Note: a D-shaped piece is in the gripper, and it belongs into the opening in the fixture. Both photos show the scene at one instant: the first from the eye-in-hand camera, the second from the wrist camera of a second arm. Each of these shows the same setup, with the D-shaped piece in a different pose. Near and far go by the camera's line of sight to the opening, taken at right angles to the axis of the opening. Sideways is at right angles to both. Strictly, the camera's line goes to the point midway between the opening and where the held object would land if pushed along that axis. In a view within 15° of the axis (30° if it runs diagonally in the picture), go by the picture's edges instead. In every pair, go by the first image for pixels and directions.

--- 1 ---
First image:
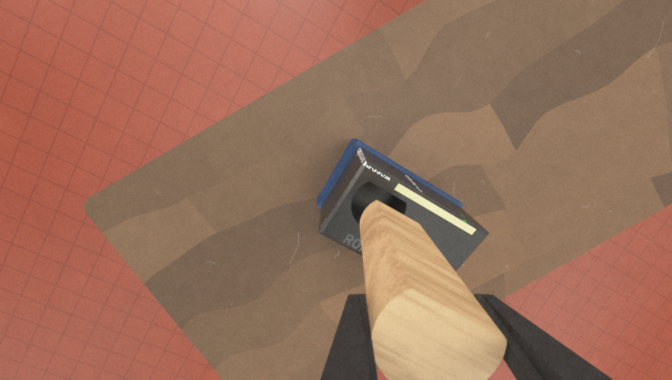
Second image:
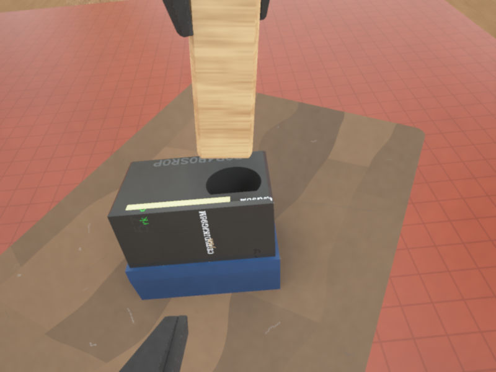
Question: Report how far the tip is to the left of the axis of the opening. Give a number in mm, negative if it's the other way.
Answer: -1.2

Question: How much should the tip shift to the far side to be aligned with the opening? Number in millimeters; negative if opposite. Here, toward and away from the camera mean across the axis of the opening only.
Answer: -2.1
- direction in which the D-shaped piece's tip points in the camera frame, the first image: [0.05, -0.21, 0.98]

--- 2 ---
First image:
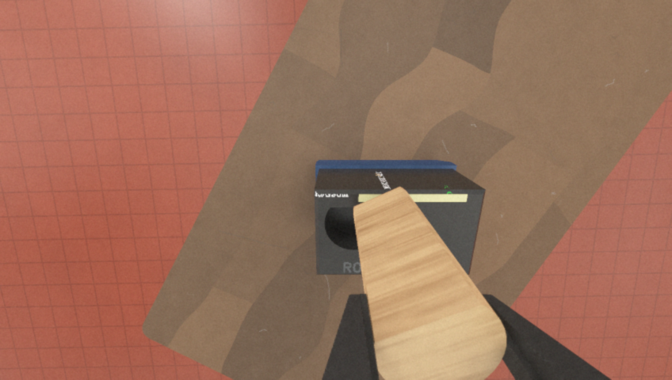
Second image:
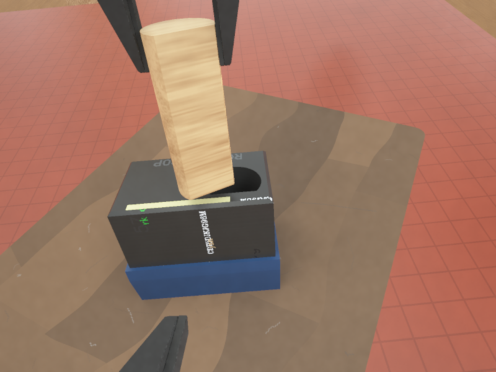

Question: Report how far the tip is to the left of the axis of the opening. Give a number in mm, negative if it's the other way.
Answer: -16.5

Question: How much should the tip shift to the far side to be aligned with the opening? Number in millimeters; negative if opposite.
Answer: 7.7
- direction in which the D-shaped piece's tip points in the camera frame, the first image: [0.00, -0.33, 0.94]

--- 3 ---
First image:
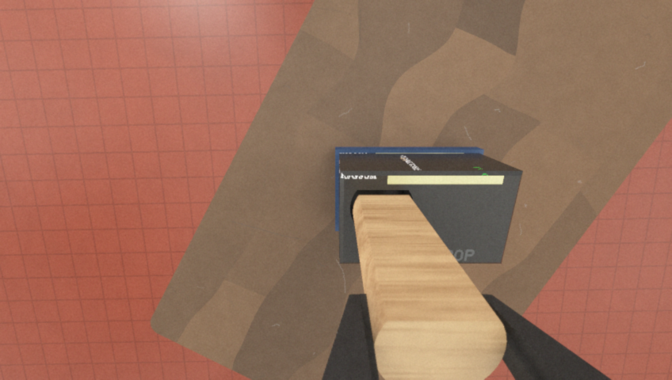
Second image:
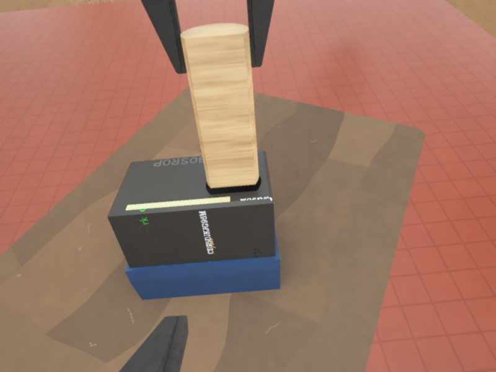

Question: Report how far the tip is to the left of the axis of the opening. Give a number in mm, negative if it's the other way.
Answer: 0.0

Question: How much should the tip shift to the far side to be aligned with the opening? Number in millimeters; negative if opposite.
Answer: 0.0
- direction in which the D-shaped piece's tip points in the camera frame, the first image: [0.00, -0.33, 0.94]

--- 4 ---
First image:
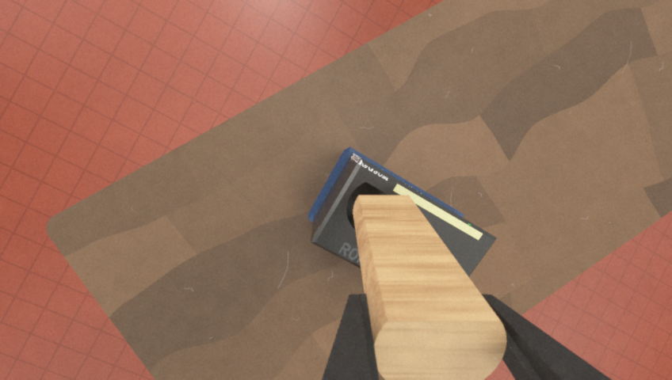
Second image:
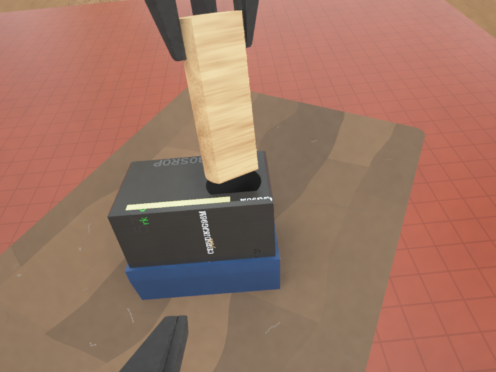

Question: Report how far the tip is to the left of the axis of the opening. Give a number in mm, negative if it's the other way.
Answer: -1.1

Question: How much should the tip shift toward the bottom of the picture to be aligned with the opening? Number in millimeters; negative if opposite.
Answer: 1.8
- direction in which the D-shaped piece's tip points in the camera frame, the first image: [0.00, -0.33, 0.94]

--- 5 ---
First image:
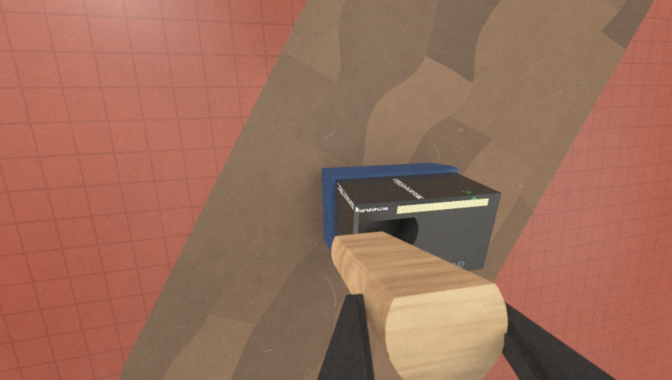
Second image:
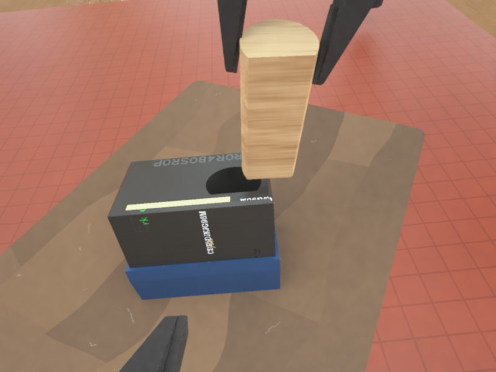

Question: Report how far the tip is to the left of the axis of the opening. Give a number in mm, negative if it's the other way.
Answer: 18.2
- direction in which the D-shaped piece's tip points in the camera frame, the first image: [-0.16, 0.00, 0.99]

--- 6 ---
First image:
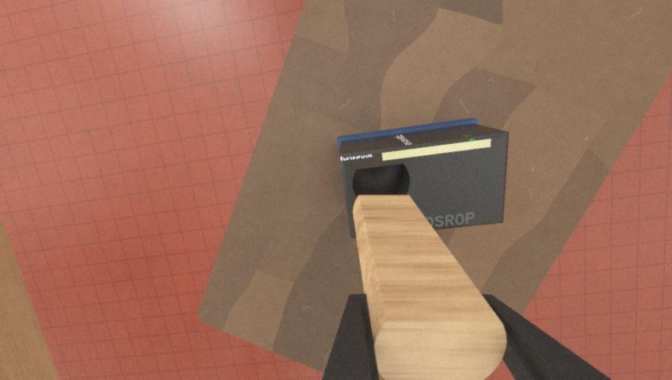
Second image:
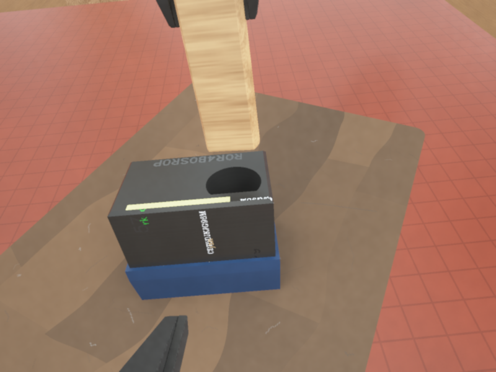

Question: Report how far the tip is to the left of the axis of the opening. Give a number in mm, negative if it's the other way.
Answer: 3.6

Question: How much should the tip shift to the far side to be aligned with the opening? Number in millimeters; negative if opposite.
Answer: -6.6
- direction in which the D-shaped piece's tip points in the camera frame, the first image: [0.00, -0.33, 0.94]
